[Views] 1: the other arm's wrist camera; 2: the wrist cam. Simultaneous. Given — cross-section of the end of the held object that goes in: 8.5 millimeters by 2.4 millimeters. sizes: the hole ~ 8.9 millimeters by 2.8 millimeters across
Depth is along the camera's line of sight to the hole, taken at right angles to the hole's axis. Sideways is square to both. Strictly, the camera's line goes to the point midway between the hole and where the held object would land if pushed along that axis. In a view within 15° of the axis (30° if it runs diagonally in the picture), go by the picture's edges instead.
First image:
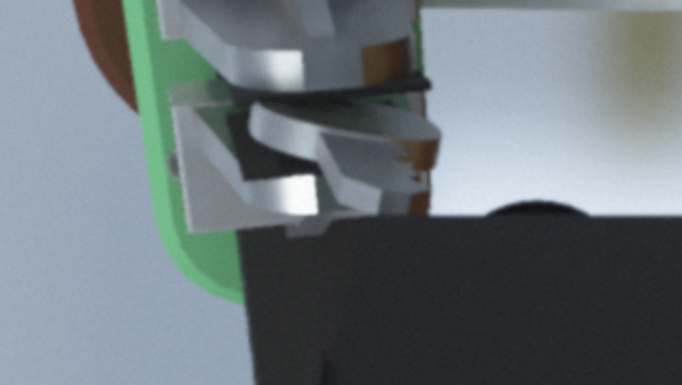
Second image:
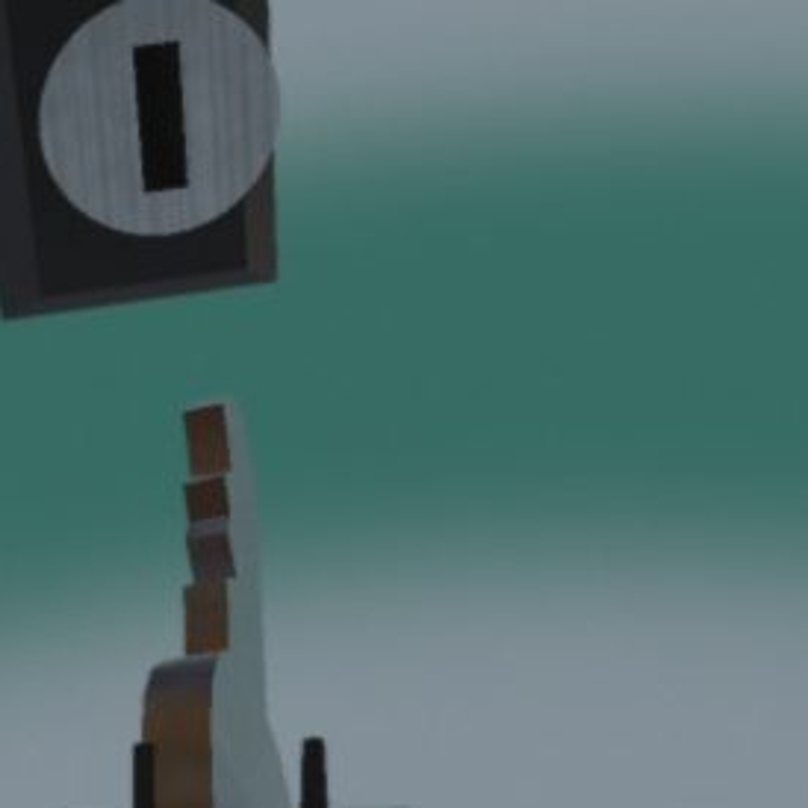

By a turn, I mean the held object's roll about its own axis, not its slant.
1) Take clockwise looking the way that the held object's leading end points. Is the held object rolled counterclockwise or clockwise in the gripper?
counterclockwise
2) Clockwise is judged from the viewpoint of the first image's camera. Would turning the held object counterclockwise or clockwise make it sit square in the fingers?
counterclockwise
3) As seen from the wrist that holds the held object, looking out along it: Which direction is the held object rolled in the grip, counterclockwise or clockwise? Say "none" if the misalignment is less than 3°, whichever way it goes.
counterclockwise
